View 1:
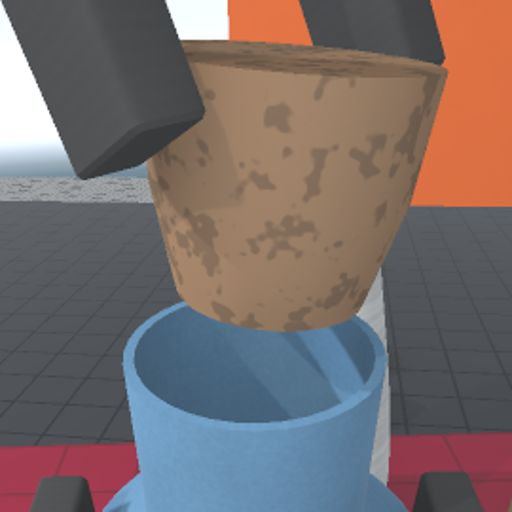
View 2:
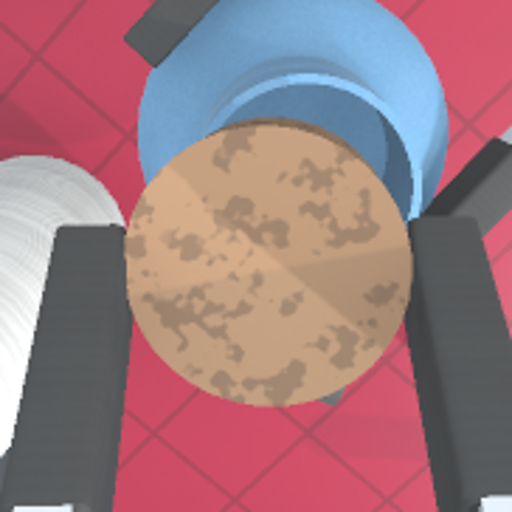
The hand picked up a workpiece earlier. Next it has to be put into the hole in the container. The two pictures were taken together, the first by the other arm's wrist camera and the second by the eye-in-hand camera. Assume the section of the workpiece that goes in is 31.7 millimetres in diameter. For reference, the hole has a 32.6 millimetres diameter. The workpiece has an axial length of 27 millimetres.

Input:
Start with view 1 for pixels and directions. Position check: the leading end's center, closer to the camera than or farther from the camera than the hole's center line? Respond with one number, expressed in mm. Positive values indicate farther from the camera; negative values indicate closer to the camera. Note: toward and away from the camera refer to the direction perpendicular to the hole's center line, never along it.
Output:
4.3

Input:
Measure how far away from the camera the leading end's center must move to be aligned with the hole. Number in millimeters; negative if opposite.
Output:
-4.3

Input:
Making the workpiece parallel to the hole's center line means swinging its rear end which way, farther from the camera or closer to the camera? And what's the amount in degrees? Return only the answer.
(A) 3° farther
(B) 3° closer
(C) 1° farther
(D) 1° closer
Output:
B

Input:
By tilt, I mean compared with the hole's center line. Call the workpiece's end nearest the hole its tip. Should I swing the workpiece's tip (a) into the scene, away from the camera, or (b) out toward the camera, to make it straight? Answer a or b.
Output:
a

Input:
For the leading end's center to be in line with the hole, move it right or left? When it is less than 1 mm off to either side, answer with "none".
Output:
Left

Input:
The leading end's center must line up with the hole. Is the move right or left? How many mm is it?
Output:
Left, 2.1 mm

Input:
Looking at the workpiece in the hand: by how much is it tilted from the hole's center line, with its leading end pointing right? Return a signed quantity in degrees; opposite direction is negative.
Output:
-4

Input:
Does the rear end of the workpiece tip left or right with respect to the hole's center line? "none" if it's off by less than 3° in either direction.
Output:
Right
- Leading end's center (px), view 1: (270, 287)
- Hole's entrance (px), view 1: (254, 348)
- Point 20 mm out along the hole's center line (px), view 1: (253, 201)
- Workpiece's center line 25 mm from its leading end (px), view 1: (289, 76)
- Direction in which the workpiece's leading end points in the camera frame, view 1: [-0.06, 0.81, 0.58]
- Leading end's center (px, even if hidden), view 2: (278, 211)
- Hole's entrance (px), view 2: (306, 189)
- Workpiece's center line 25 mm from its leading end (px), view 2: (266, 264)
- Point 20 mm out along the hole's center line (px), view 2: (315, 226)
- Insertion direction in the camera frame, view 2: [0.01, -0.17, 0.99]
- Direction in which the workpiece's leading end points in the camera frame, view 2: [0.09, -0.15, 0.98]
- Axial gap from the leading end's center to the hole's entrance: 6.9 mm
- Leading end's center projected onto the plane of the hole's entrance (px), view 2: (276, 199)
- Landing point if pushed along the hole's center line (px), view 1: (269, 332)
